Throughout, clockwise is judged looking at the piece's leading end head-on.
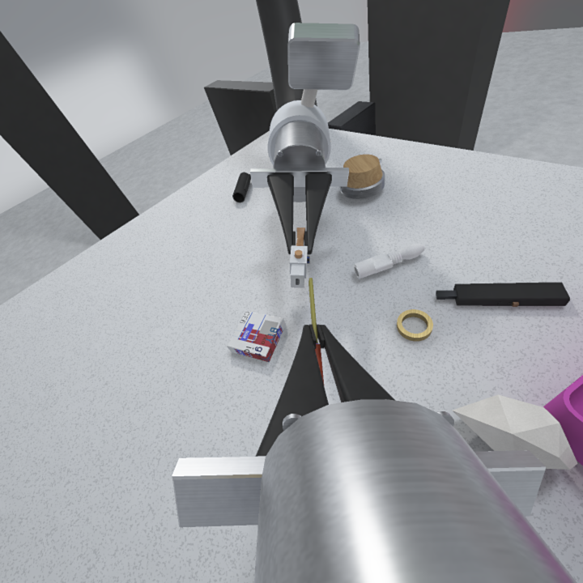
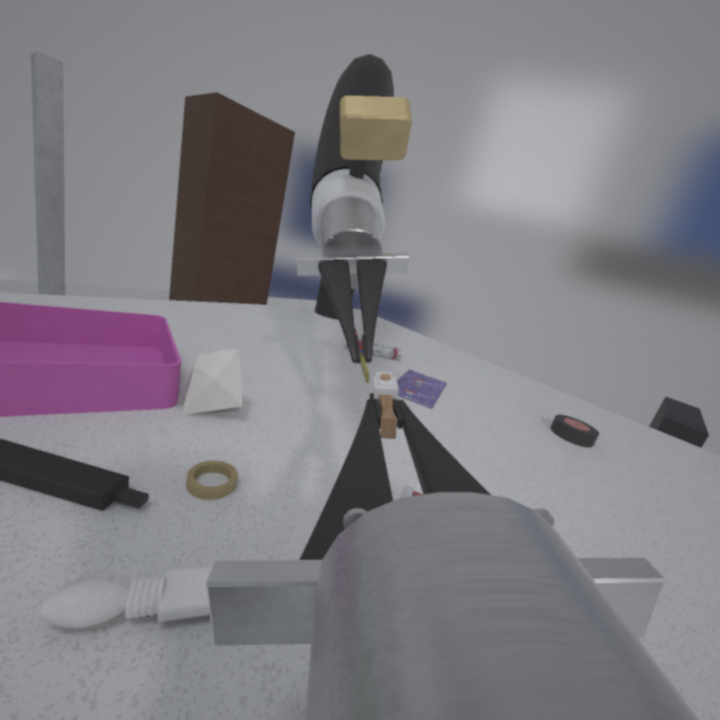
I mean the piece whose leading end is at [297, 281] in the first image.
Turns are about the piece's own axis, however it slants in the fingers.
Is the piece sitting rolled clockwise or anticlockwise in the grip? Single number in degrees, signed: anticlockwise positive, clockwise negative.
0
